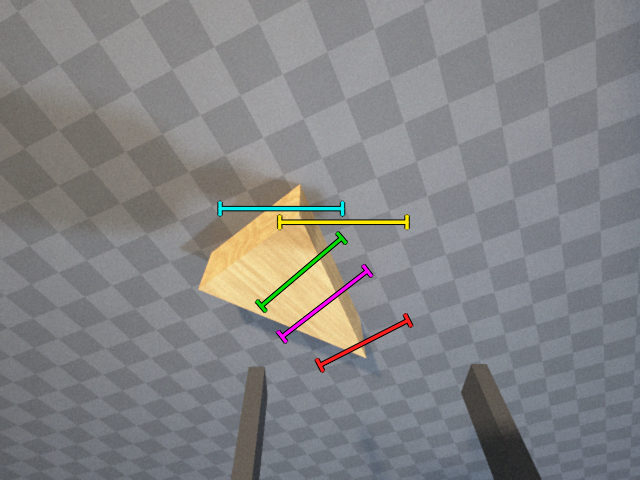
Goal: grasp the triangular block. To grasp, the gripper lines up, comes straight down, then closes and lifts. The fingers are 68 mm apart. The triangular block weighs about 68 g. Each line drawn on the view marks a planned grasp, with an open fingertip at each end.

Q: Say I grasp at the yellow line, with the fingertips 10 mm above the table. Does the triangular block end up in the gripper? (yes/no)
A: no

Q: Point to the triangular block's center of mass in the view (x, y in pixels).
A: (292, 274)
